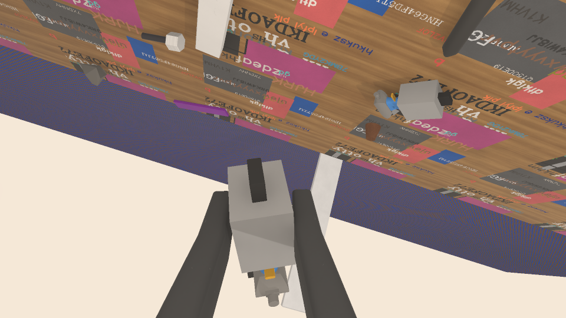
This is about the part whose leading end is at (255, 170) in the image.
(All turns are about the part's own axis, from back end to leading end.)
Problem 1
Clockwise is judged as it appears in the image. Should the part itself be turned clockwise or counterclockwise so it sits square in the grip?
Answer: clockwise

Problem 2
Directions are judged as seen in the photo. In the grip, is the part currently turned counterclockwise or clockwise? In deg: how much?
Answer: counterclockwise, 8°
